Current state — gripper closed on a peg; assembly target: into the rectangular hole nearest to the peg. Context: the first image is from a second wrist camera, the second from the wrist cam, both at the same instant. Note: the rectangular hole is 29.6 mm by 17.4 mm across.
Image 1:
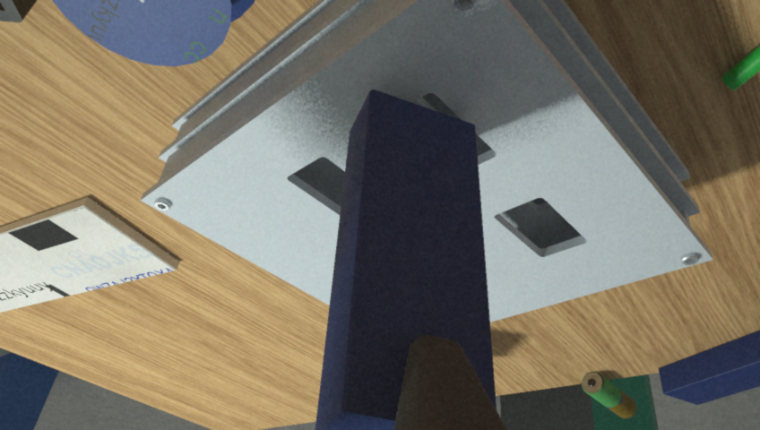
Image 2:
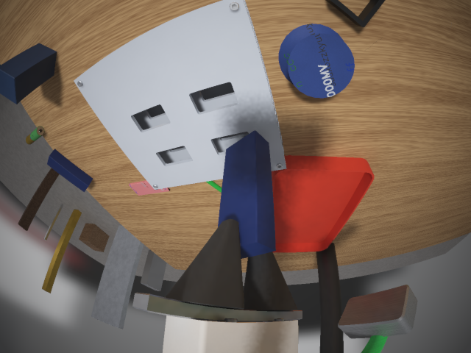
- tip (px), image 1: (411, 129)
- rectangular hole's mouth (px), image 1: (440, 138)
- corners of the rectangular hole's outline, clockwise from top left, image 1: (381, 121), (431, 91), (498, 155), (448, 178)
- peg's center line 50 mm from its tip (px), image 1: (407, 299)
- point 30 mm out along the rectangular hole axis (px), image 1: (436, 228)
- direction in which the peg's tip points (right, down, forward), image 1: [0.05, -0.78, 0.62]
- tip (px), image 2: (247, 146)
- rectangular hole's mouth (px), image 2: (232, 144)
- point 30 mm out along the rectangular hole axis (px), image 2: (228, 172)
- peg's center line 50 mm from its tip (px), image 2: (245, 205)
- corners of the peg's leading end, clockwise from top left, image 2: (225, 149), (255, 129), (269, 143), (240, 160)
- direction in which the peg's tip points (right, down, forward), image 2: [0.05, -0.78, 0.62]
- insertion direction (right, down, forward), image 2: [0.07, -0.74, 0.67]
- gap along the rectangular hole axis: 0.0060 m
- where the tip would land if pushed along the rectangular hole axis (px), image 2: (247, 141)
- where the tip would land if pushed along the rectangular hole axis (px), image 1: (413, 112)

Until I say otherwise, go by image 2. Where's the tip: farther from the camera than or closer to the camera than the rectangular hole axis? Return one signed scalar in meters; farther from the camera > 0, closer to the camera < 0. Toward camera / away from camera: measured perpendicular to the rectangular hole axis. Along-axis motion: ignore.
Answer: -0.0041

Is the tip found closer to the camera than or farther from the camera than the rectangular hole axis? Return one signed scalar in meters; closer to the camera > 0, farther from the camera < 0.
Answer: 0.0041

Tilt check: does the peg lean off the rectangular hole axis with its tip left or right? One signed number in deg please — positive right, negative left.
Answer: -1

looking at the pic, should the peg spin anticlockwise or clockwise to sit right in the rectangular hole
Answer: clockwise

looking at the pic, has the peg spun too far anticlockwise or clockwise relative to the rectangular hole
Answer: anticlockwise

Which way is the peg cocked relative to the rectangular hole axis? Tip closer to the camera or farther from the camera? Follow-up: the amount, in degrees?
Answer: closer, 3°

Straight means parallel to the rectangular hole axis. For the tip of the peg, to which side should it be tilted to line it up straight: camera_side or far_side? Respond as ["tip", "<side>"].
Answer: ["tip", "far_side"]
